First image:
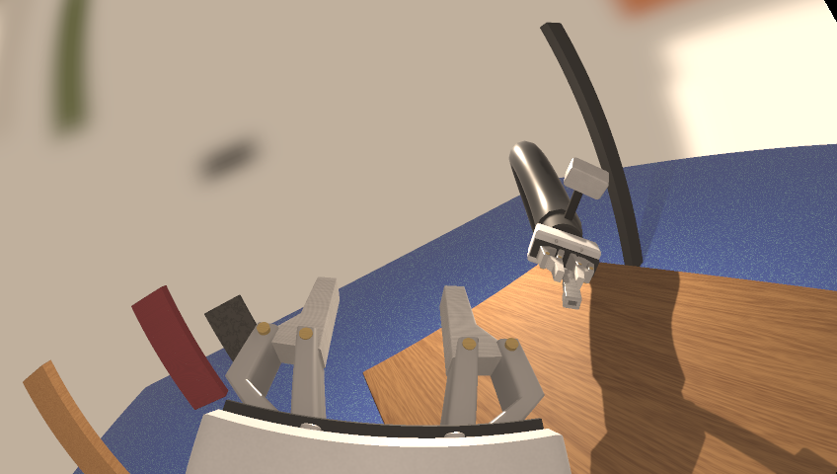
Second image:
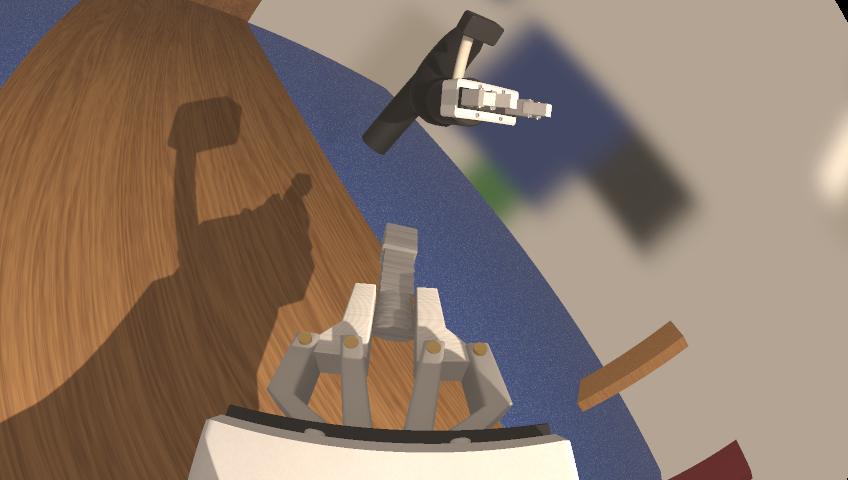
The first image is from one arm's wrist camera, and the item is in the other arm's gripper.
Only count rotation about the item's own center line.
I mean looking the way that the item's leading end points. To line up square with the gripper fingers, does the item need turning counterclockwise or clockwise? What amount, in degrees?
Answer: 10 degrees counterclockwise
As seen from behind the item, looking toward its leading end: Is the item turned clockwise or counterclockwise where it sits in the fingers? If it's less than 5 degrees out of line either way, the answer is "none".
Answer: Clockwise
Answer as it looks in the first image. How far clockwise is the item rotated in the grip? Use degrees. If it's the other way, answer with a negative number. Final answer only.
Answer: -10
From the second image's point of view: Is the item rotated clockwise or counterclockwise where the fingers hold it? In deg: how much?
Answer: 10 degrees clockwise
